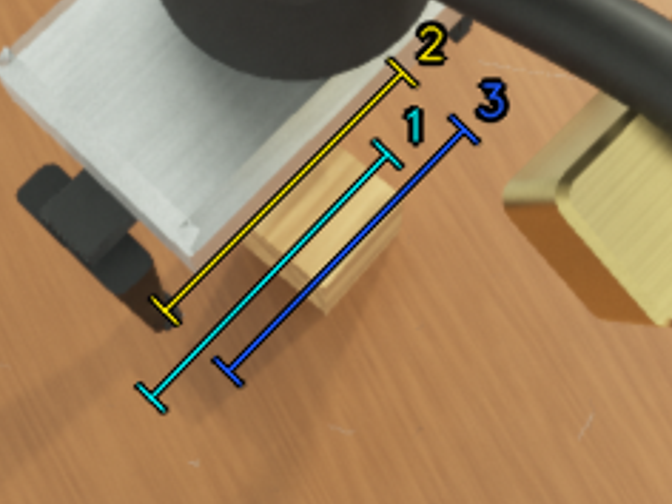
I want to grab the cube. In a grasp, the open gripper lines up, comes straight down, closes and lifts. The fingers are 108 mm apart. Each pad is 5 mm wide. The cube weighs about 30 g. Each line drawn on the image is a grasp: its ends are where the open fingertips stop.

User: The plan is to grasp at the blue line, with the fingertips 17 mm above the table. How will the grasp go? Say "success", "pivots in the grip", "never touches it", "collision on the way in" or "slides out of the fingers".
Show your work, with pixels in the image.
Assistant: Open fingertips: (228, 371) and (464, 129)
Way in: clear.
The fingers overlap it by 20 mm from their tips.
Width at the pads: 36 mm
Once gripped, the pads press on it head-on.
Weight: about 30 g
Center of mass: (319, 221), 12 mm horizontally from the middle of where it's gripped
The pads can hold that.
Answer: success
